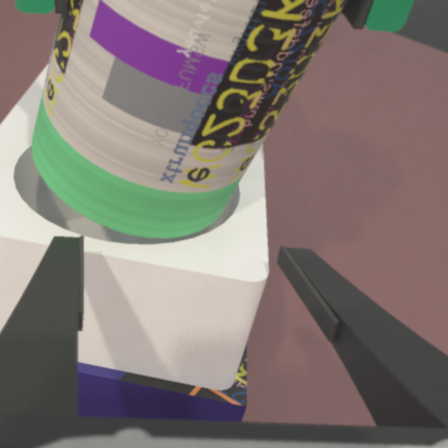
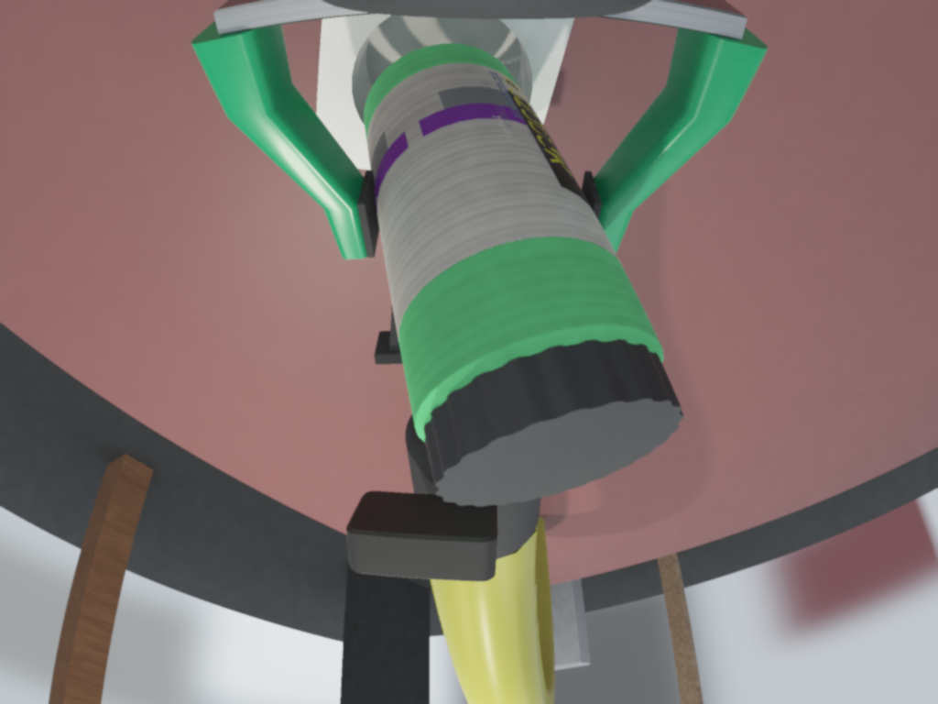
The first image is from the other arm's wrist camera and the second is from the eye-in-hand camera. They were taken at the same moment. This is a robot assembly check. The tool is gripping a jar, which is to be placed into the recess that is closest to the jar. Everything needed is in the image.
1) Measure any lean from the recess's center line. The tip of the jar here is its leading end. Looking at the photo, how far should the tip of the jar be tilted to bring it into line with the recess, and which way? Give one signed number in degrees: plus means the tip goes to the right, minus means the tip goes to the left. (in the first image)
12°
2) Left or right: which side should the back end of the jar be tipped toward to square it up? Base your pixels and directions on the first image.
Left
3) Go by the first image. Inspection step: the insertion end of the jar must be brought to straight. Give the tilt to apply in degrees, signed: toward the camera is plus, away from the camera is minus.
9°
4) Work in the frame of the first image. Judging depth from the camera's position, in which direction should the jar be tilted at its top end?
Away from the camera's position
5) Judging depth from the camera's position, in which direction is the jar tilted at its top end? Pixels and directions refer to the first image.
Toward the camera's position
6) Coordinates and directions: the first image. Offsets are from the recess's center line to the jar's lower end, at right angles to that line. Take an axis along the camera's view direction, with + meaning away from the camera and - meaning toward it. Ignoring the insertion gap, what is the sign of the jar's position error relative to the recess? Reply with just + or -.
-
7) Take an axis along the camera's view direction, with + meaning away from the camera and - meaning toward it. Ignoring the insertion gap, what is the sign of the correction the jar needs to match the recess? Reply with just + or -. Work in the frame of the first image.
+
